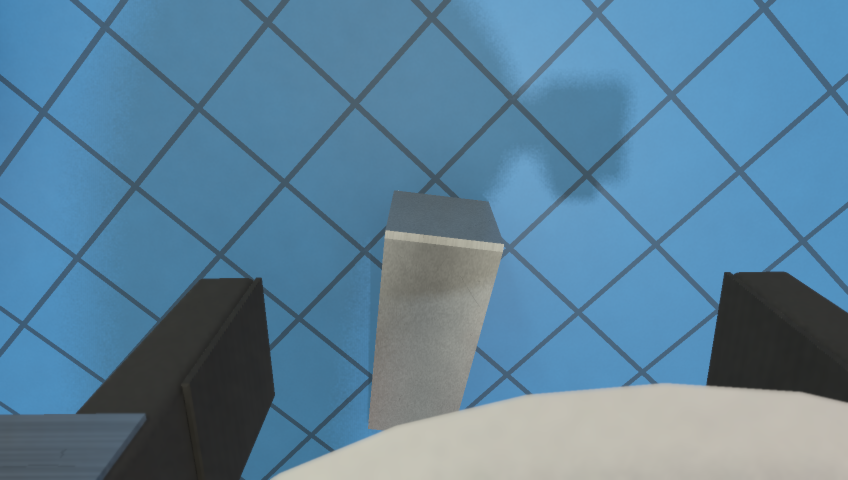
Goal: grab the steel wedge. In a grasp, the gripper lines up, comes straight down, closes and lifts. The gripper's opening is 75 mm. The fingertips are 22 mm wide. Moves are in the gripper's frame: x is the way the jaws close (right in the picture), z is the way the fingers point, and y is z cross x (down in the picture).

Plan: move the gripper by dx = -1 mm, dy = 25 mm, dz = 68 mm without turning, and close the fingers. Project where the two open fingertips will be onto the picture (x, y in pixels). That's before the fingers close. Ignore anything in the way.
(334, 300) and (592, 297)

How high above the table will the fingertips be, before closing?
12 mm

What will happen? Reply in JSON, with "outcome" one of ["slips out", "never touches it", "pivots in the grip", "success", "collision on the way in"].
{"outcome": "success"}
